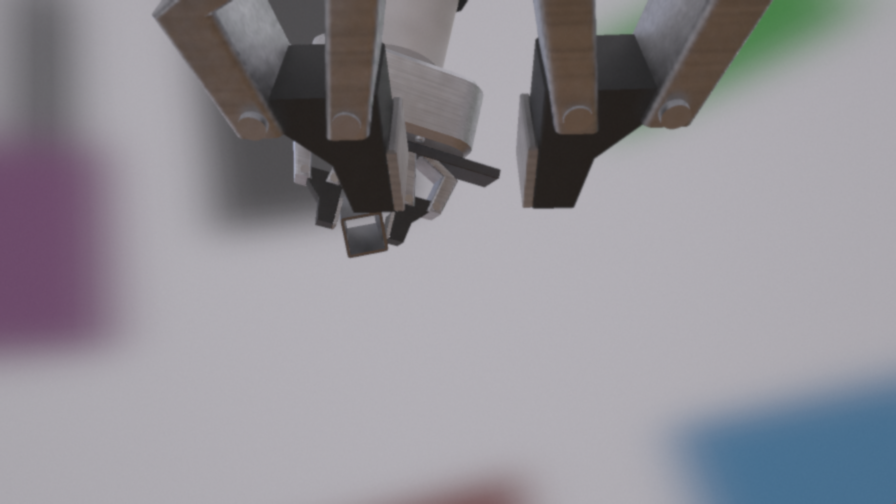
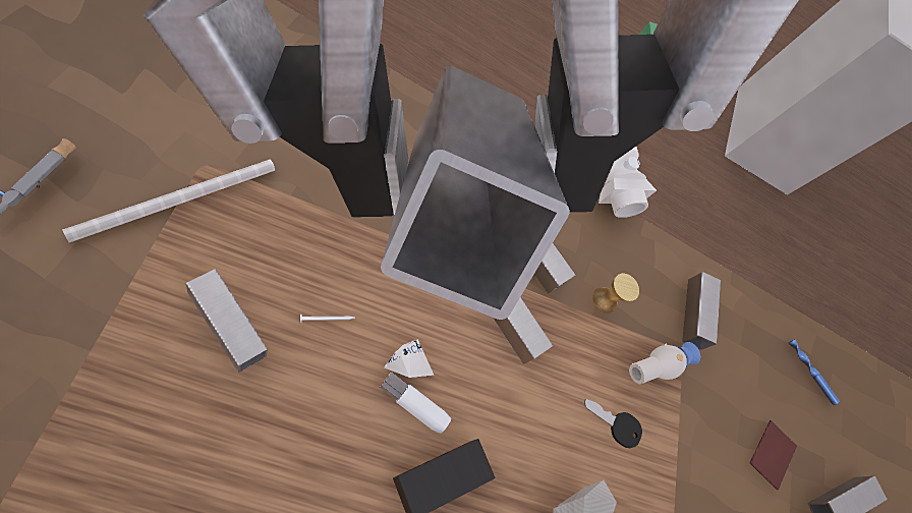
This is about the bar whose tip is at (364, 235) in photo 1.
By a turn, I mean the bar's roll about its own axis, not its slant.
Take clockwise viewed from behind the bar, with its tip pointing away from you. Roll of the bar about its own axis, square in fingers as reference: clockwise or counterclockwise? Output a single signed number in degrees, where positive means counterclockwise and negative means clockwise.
-26
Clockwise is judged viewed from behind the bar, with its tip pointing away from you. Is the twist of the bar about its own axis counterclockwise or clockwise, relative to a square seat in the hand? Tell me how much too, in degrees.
Clockwise, 26°
